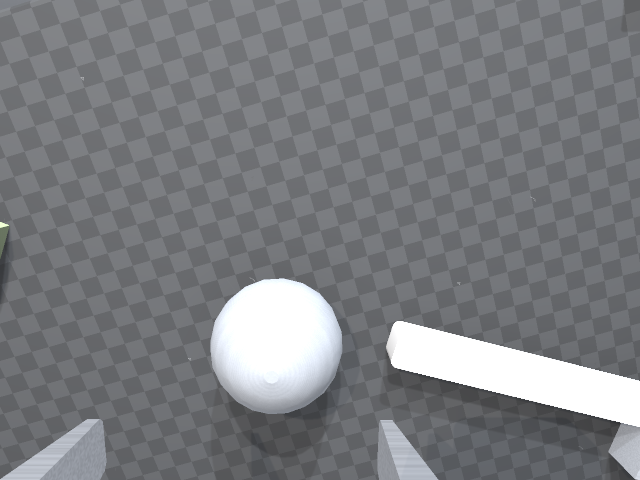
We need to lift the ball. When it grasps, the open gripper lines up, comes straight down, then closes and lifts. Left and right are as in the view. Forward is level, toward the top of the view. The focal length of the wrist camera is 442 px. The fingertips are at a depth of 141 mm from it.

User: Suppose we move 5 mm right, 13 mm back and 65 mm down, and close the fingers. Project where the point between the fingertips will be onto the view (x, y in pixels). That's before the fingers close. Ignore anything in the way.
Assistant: (276, 375)

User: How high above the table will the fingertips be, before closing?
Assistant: 66 mm

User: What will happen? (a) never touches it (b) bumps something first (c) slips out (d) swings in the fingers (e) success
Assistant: c
